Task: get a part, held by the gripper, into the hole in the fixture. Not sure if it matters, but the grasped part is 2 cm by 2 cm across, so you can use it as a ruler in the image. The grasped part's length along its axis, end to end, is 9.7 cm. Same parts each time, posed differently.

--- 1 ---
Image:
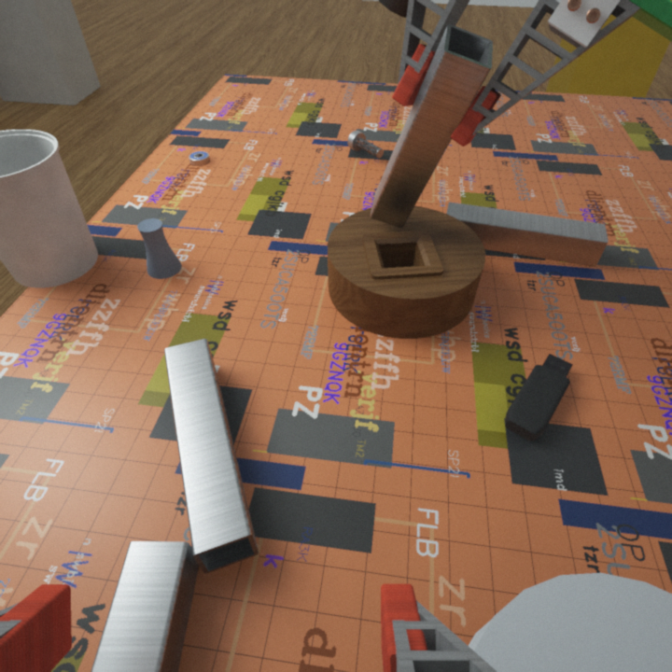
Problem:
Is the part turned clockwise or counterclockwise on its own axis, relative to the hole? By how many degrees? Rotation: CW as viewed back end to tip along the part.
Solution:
15° clockwise
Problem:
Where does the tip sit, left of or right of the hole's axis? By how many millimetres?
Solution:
9.3 mm left
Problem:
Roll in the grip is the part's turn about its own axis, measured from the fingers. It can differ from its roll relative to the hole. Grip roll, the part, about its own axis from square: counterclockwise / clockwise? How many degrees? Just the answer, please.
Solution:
23° counterclockwise
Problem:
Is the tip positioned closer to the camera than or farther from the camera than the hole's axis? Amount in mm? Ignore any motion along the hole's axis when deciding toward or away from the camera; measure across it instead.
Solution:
30.5 mm farther
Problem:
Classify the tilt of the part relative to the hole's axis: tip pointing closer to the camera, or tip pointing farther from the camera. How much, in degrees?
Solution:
15° farther
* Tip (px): (388, 210)
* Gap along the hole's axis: 6.1 mm

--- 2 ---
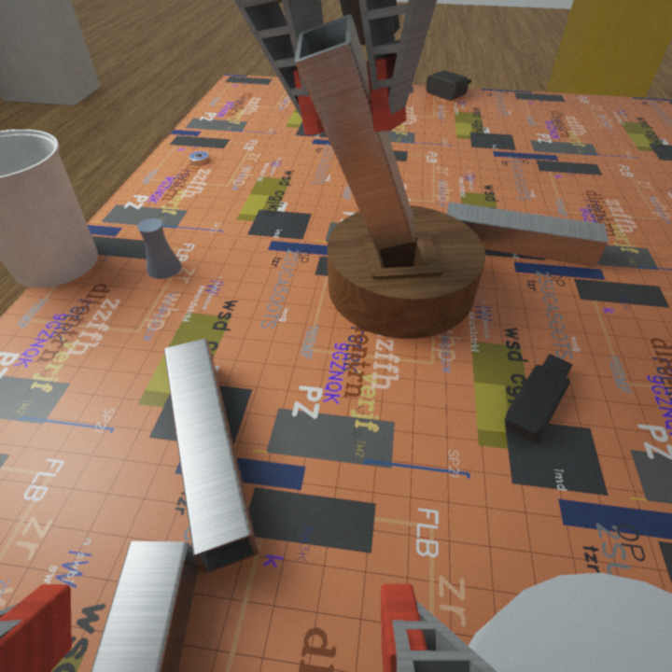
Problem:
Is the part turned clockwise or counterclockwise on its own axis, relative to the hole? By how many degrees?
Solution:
10° clockwise
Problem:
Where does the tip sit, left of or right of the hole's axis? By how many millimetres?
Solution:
4.8 mm left
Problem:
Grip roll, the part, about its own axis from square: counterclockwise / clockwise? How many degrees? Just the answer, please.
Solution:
21° counterclockwise
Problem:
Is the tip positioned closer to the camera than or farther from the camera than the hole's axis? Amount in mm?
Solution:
4.0 mm closer
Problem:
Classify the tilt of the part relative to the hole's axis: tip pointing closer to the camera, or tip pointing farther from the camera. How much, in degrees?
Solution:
14° farther
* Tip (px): (394, 231)
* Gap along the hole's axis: 15.3 mm

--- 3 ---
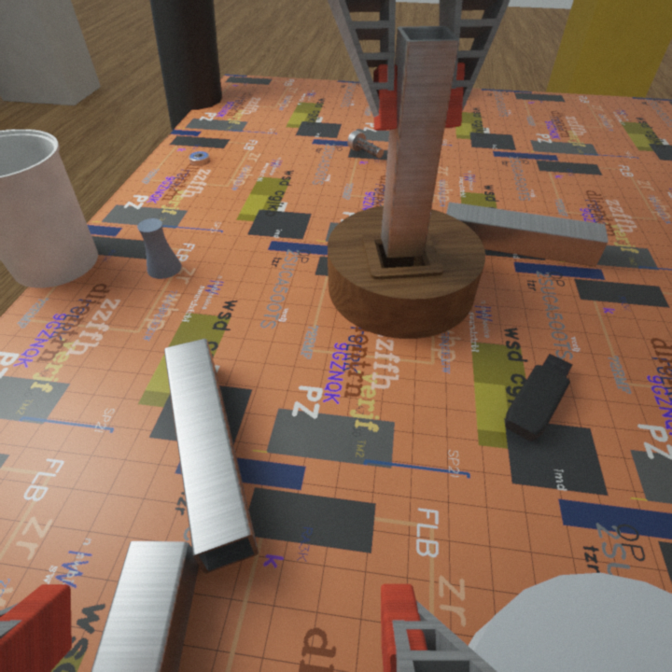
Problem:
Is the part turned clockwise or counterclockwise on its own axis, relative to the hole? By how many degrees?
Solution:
0°
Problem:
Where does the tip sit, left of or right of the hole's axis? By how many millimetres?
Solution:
0.0 mm
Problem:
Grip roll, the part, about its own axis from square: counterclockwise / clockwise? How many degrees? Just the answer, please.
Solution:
0°
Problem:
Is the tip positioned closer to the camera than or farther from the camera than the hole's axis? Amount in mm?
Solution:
0.0 mm
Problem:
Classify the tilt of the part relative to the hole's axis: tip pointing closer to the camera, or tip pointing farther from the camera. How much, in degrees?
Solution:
0°
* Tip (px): (402, 245)
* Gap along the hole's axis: 4.3 mm

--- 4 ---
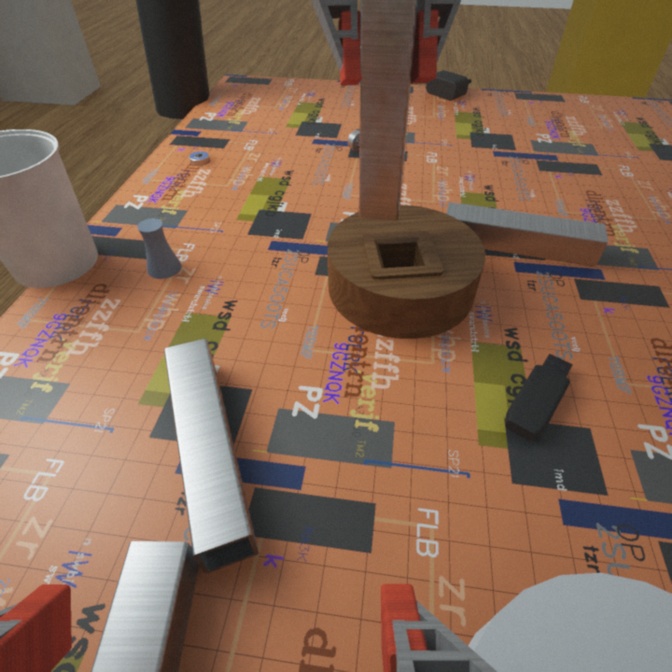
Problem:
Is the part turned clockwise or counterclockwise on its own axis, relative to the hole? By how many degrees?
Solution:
15° clockwise
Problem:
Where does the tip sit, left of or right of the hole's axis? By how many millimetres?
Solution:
13.4 mm left
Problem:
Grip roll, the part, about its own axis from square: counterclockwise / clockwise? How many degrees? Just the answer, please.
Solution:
15° clockwise
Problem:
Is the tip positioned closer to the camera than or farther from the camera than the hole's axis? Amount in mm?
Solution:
8.4 mm farther
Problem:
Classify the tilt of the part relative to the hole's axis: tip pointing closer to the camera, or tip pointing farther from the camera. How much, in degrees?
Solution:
3° farther
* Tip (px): (380, 207)
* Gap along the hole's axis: 20.6 mm

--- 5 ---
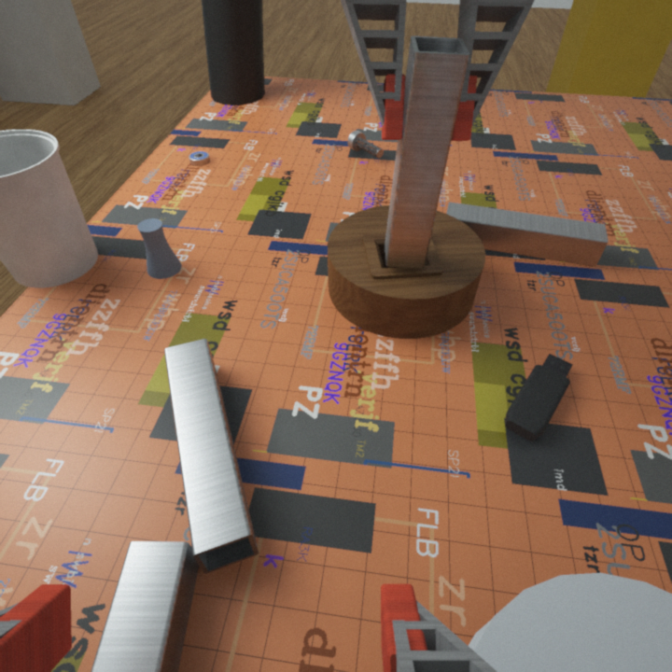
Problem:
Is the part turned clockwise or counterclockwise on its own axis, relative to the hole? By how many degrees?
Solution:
7° clockwise
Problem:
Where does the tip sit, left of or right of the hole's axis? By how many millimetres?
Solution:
1.7 mm right
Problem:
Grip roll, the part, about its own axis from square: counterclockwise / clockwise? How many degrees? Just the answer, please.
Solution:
0°
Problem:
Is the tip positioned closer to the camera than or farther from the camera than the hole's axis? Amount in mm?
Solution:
6.1 mm closer
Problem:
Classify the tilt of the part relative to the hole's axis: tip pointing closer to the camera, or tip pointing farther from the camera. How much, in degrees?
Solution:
0°
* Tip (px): (404, 255)
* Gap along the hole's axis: 2.5 mm
